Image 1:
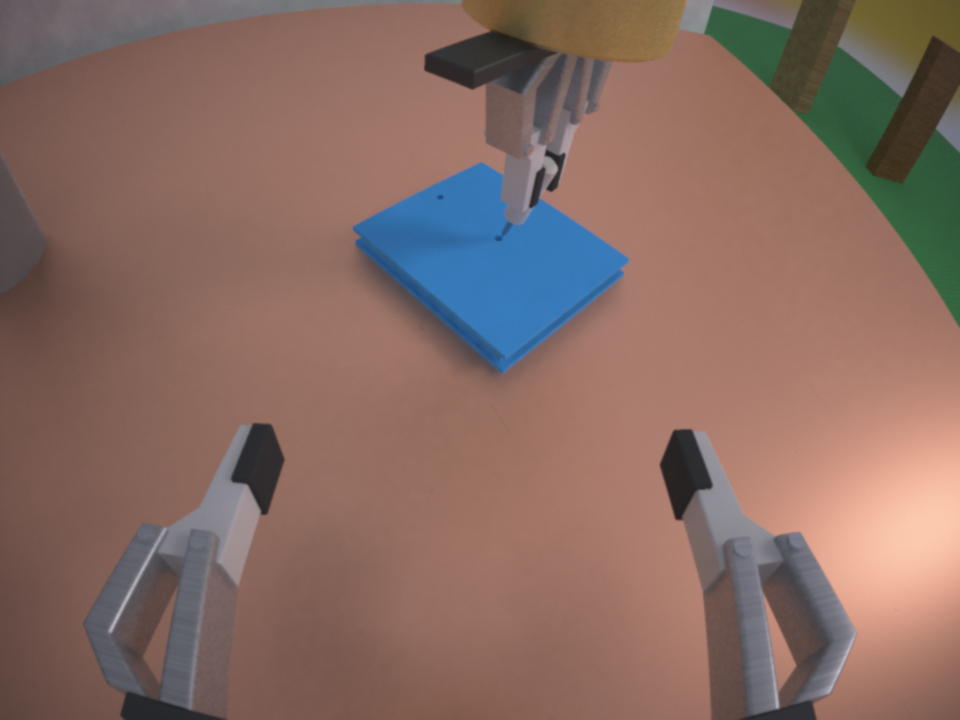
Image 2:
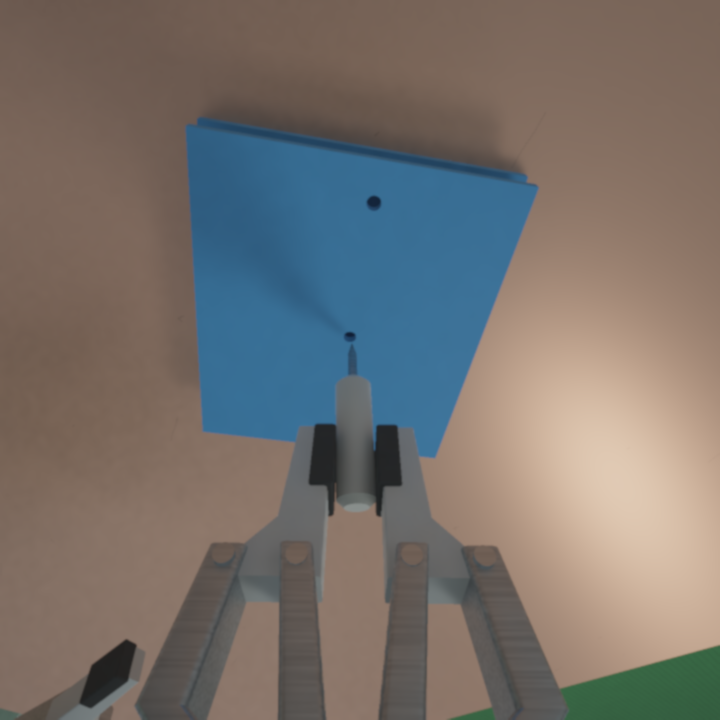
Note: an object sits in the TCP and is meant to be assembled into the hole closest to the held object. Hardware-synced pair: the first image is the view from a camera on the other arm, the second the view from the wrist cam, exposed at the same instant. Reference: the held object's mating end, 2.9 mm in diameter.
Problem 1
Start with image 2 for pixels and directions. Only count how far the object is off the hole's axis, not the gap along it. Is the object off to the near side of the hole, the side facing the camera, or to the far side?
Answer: far
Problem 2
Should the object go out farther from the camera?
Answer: No
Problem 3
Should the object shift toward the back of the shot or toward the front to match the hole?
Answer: Toward the front
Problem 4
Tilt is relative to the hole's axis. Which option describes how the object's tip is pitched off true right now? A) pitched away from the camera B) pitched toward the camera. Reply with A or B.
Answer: B
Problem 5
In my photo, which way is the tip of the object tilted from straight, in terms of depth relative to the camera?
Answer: Toward the camera
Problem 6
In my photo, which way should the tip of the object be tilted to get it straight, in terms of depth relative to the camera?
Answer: Away from the camera
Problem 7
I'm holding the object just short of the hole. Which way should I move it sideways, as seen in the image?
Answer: Left.
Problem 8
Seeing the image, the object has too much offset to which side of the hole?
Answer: The right
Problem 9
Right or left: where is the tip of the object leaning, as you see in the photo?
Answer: left
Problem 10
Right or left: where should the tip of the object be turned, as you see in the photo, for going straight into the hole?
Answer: right
